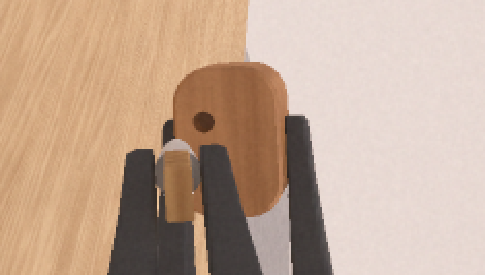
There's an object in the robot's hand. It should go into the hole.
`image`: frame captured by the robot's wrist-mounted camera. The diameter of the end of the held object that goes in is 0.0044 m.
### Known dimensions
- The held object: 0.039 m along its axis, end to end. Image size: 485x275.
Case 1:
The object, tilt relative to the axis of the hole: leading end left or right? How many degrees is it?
Left, 15°
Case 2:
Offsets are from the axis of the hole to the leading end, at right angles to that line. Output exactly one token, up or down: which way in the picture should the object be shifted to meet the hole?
up
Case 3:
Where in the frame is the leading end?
(176, 149)
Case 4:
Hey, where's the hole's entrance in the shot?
(203, 122)
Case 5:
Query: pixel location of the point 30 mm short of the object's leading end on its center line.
(178, 182)
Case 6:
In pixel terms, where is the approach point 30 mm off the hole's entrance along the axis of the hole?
(169, 143)
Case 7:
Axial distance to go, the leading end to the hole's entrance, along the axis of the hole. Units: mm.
Hard to tell from nearly end-on: probably 14 to 35 mm. A side view would help.
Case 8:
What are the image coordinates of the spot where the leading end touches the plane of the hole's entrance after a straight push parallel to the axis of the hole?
(205, 130)
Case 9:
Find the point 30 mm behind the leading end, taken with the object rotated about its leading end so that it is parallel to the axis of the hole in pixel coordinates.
(131, 180)
